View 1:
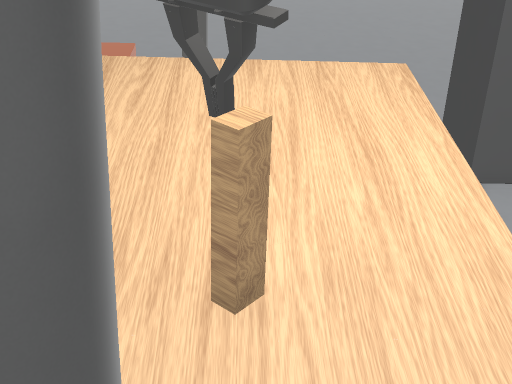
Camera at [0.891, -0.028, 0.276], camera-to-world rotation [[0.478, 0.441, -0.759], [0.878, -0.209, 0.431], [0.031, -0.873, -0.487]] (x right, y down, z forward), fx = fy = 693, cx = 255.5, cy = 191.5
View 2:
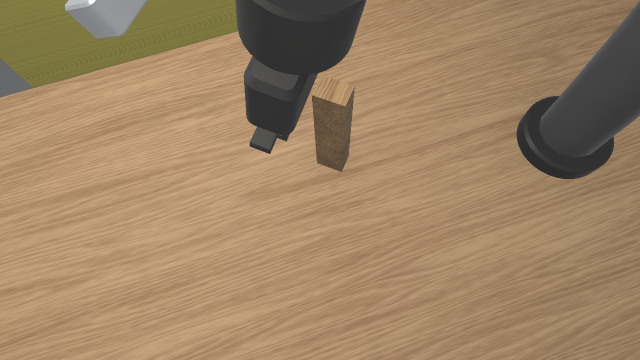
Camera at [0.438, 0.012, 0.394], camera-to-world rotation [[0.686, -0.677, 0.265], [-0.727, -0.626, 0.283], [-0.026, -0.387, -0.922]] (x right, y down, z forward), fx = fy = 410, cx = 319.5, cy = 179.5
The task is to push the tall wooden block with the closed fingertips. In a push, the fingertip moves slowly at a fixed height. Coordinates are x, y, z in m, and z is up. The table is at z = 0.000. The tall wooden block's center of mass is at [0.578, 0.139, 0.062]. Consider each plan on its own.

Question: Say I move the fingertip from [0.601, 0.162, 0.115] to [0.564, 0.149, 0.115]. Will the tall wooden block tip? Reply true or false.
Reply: true

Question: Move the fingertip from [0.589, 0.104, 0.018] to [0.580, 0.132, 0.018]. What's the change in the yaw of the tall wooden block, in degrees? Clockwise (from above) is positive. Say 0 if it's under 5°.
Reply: 0
